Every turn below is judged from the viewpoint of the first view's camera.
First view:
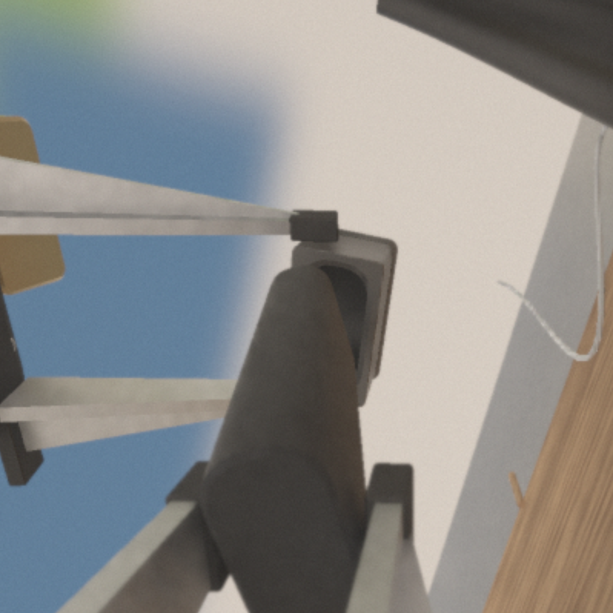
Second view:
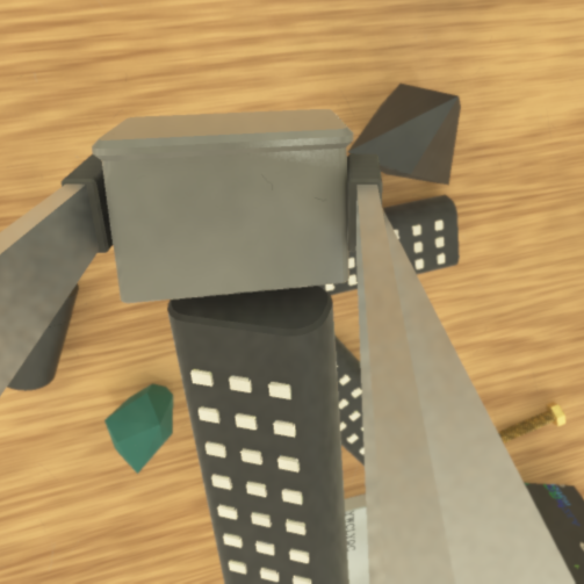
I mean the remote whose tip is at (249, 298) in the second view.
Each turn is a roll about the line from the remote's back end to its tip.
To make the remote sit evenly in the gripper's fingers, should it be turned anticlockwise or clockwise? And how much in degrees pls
13° clockwise

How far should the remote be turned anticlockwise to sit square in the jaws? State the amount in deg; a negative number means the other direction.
-13
